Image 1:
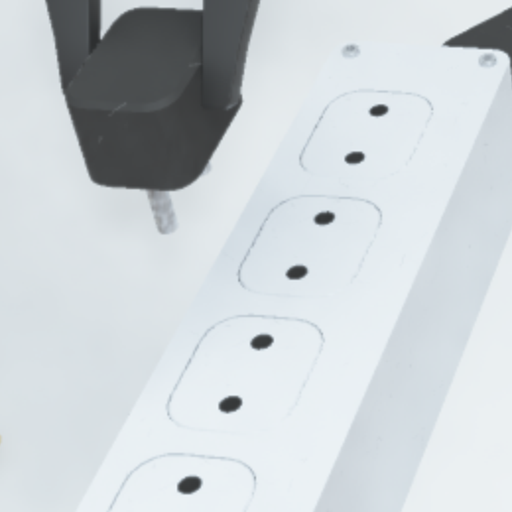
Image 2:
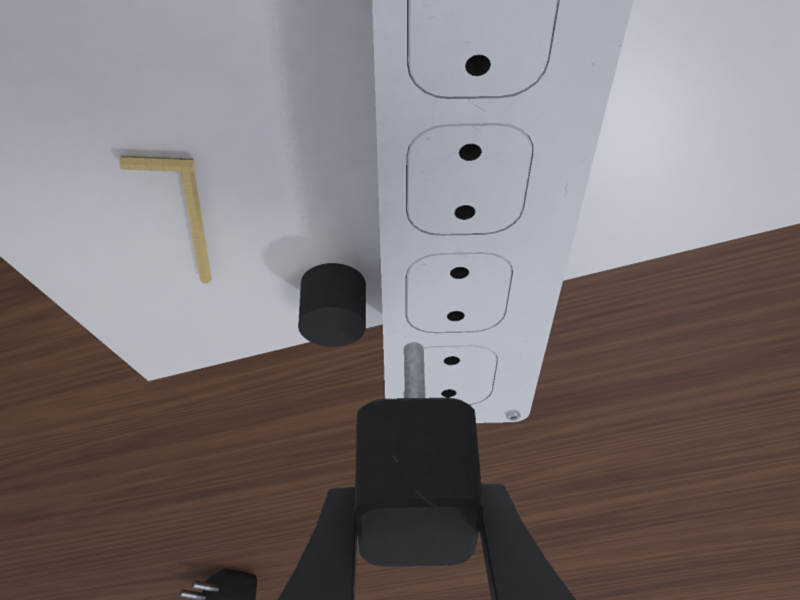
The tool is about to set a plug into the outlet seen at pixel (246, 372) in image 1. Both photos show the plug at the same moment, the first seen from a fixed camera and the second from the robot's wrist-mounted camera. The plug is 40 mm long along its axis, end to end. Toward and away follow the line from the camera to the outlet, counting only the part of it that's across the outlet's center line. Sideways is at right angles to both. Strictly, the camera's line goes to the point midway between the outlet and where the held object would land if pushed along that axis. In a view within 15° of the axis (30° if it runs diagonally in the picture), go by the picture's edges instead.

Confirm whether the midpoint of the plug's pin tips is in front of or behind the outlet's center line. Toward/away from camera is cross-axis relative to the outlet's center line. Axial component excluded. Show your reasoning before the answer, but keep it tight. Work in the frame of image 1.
Image 1: leading end at (185, 199), outlet at (246, 372)
Image 2: leading end at (413, 369), outlet at (457, 295)
Let g be the gap along the axis, d the offset away from image 1's camera, and s the offset to the right in image 1
s ≈ -3.2 mm
In image 1 it looks 39.4 mm out along the axis: 0.73 g + 0.68 d = 39.4
In image 2 it looks 16.0 mm out along the axis: 0.79 g - 0.56 d - 0.25 s = 16.0
Solving: g = 34.2 mm, d = 21.2 mm
Answer: Behind

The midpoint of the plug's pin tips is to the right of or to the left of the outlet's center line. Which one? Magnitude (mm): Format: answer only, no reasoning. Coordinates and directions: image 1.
Left, 3.2 mm
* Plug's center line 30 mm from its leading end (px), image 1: (154, 90)
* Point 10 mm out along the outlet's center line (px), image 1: (238, 339)
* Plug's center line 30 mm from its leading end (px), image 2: (416, 492)
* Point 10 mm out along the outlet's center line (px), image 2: (460, 325)
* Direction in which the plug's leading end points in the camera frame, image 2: [-0.02, -0.80, 0.60]
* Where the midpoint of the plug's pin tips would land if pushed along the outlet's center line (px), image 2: (408, 256)
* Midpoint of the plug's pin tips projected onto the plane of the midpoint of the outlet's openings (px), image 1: (215, 314)

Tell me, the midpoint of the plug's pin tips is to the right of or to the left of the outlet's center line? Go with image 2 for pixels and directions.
Left

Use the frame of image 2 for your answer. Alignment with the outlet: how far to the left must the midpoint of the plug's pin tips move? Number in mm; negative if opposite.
-12.3

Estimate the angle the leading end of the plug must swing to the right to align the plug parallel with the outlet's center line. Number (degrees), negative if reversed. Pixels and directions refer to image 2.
-1
